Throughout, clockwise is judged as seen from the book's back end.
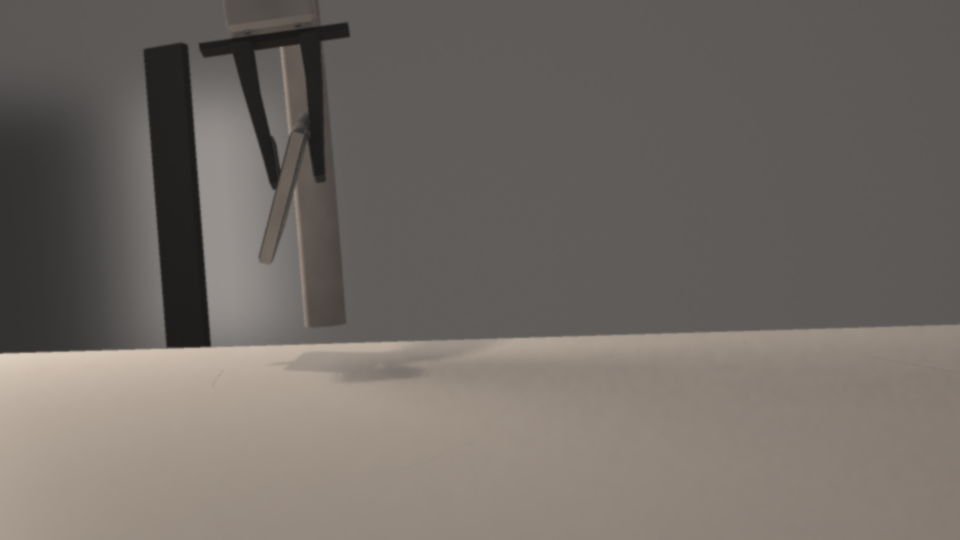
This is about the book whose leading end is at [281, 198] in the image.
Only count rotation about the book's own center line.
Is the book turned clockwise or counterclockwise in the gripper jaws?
Counterclockwise
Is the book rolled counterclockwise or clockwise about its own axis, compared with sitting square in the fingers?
Counterclockwise
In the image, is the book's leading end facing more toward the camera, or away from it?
Toward
